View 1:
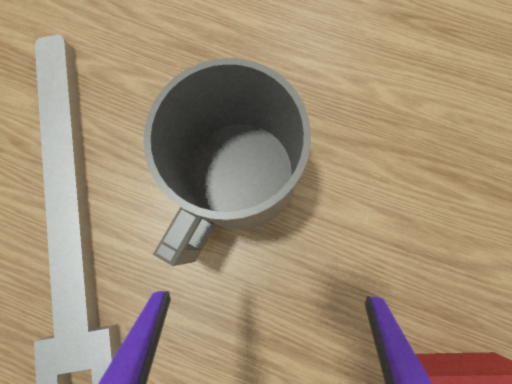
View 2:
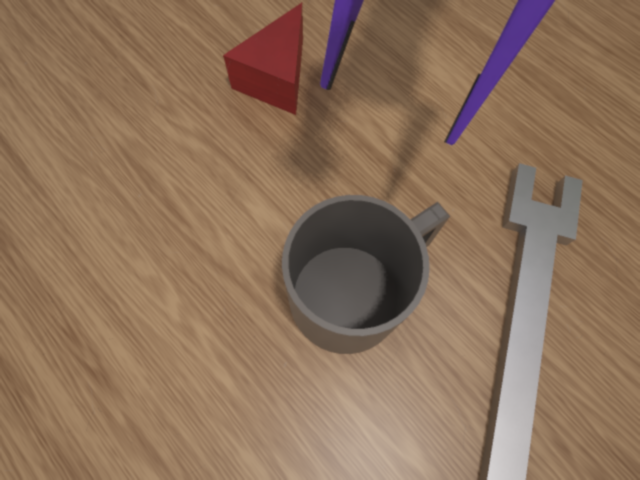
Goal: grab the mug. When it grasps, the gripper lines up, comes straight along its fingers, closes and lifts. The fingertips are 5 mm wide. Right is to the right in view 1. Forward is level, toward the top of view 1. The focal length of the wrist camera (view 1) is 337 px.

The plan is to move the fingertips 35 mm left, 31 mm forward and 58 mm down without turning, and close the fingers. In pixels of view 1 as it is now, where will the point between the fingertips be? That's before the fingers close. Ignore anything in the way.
(201, 221)

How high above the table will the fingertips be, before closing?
62 mm

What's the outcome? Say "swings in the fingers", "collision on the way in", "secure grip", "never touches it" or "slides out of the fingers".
secure grip

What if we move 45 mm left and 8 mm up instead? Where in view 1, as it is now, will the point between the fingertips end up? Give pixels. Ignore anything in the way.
(129, 300)
